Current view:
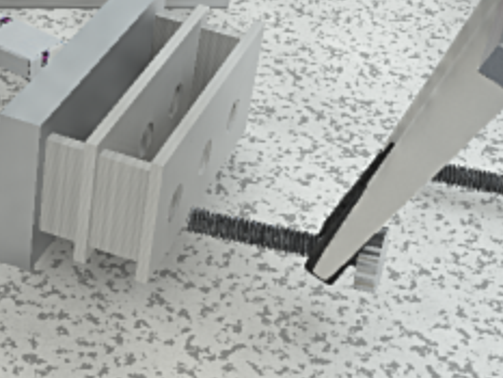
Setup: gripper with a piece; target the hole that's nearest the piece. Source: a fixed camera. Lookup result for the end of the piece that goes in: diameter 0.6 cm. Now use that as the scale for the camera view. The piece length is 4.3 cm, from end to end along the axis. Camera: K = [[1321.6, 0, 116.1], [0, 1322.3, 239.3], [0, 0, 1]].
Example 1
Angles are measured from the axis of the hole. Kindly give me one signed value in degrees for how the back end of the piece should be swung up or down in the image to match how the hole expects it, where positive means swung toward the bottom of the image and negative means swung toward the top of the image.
+5°

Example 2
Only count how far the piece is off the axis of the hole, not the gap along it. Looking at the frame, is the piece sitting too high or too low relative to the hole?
Too low

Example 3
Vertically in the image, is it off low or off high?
Low
